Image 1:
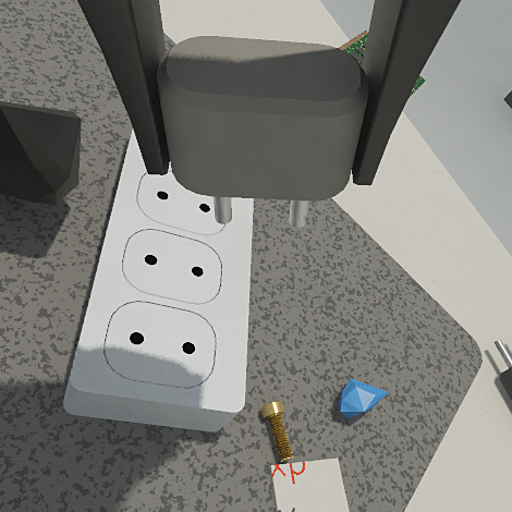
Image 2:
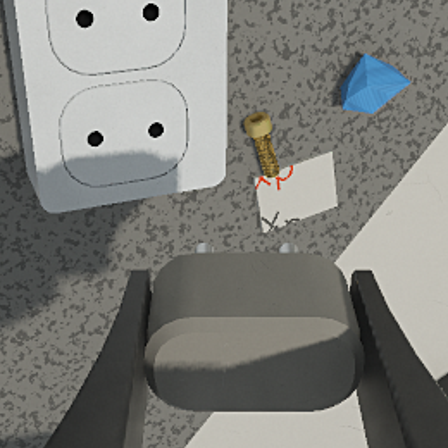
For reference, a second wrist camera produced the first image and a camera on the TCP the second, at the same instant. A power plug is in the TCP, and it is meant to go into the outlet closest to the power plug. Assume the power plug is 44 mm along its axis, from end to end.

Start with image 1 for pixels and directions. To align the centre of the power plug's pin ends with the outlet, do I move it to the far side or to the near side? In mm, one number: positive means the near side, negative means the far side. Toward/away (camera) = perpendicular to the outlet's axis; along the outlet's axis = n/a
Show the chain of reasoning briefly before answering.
Image 1: tip at [260, 220], outlet at [163, 343]
Image 2: tip at [246, 250], outlet at [125, 134]
Let g be the gap along the axis, d the offset away from image 1's camera, and s the offset to the right in image 1
s ≈ 5.9 mm
In image 1 it looks 38.8 mm out along the axis: 0.47 g + 0.88 d - 0.03 s = 38.8
In image 2 it looks 36.7 mm out along the axis: 0.44 g - 0.55 d + 0.71 s = 36.7
Solving: g = 77.5 mm, d = 2.9 mm
Answer: +2.9

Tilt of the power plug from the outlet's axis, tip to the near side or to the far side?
Far side

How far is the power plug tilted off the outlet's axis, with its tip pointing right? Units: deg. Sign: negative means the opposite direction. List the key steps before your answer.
Tip at [260, 220]
30 mm back along its center line: [263, 126]
If it were straight, that would be at [313, 137]
The difference has a component of 48.3 px left
At about 4.77 px/mm, that's 48.3 / 4.77 = 10.1 mm
Its back end leans asin(10.1 / 30) = 20° that way, so its tip points right
Answer: +20

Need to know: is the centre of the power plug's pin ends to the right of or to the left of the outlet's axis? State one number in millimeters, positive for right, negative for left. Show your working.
Tip at [260, 220], outlet at [163, 343]
Gap along the axis ≈ 77.3 mm
Pushed straight in, it lands at [180, 345]
Its miss has a component of 16.3 px right
Scale that way ≈ 2.75 px/mm
Offset = 16.3 / 2.75 = 5.9 mm
Answer: +5.9
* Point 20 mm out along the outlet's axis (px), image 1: [177, 318]
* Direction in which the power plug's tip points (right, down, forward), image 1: [-0.09, 0.56, 0.83]
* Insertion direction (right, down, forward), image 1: [-0.45, 0.51, 0.73]
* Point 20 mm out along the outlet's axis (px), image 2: [145, 159]
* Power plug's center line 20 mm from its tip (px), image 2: [249, 299]
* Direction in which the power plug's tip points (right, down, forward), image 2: [0.01, -0.54, 0.84]
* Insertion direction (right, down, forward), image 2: [-0.35, -0.50, 0.79]
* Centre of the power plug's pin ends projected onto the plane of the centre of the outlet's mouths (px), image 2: [146, 130]
